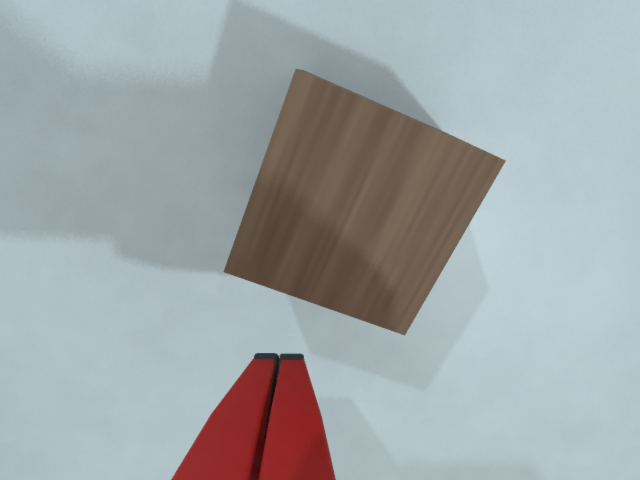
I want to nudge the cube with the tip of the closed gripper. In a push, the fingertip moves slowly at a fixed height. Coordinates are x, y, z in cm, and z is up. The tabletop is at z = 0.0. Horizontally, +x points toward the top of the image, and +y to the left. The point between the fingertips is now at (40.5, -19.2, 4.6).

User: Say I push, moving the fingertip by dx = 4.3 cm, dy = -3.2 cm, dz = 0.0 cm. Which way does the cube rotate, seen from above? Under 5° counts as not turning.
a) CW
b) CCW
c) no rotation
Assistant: b
